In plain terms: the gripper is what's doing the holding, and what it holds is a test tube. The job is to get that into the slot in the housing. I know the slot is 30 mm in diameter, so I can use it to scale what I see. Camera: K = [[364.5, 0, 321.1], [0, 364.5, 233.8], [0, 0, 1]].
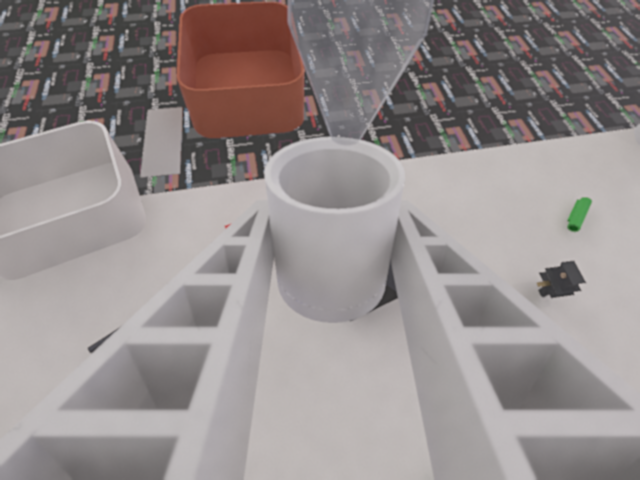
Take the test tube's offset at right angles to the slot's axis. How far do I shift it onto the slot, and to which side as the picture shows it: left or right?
2 mm to the left
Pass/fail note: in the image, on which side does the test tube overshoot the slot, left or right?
Right
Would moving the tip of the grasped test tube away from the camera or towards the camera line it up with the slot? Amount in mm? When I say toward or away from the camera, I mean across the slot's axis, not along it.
2 mm towards
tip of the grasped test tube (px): [345, 138]
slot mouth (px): [334, 169]
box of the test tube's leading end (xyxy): [331, 132, 359, 145]
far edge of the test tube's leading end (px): [345, 132]
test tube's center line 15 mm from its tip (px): [351, 78]
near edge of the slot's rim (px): [332, 203]
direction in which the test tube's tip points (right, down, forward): [-0.05, 0.74, 0.67]
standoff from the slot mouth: 8 mm
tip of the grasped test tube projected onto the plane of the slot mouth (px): [344, 166]
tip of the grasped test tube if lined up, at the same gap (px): [335, 141]
